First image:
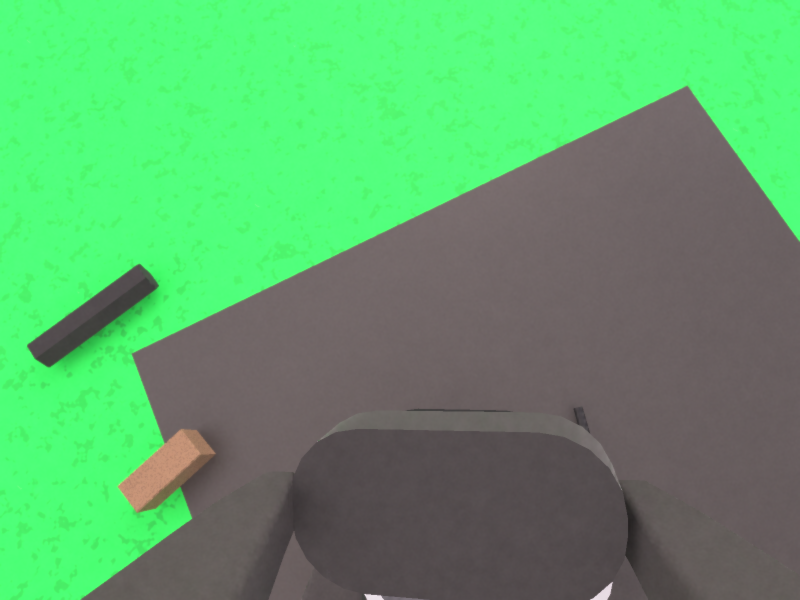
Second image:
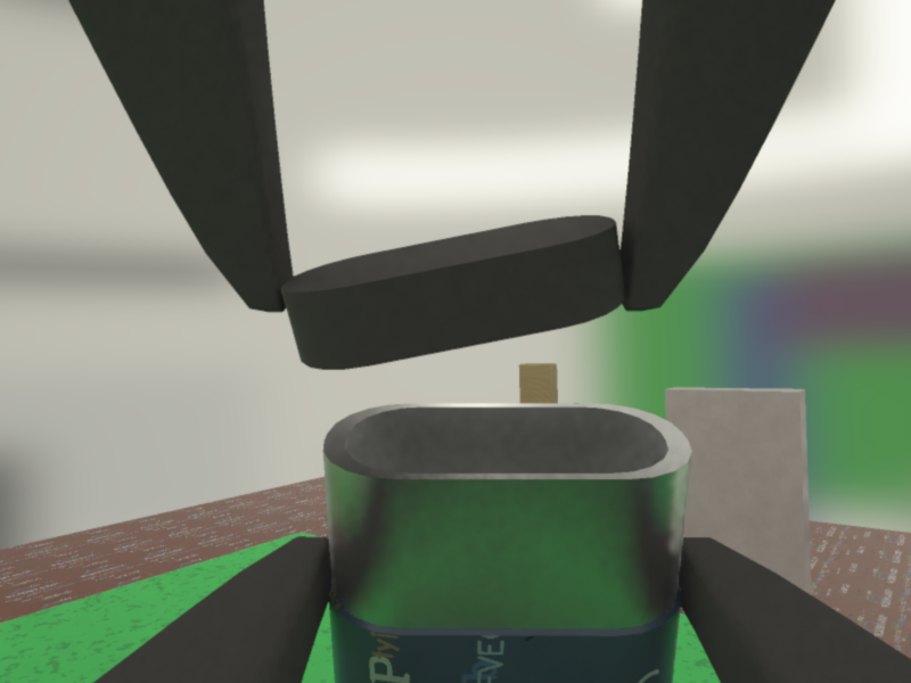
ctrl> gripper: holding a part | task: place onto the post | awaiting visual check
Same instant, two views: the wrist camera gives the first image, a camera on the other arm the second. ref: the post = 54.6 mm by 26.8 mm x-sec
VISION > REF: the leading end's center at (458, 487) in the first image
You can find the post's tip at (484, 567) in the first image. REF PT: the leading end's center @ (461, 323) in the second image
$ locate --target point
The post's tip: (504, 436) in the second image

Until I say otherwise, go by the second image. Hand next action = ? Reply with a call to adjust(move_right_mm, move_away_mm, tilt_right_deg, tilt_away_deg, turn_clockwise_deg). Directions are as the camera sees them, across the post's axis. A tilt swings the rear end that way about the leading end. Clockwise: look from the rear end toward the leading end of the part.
adjust(7.2, -21.8, 10, 1, 3)
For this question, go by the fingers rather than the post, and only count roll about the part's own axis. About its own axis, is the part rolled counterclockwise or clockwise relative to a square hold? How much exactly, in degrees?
Counterclockwise, 3 degrees
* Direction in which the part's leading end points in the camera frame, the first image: [0.22, -0.07, 0.97]
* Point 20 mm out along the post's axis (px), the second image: (506, 308)
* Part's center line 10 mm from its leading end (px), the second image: (450, 268)
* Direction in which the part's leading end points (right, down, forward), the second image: [0.19, 0.94, 0.29]
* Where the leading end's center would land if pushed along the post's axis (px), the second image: (461, 385)
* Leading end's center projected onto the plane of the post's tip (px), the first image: (454, 466)
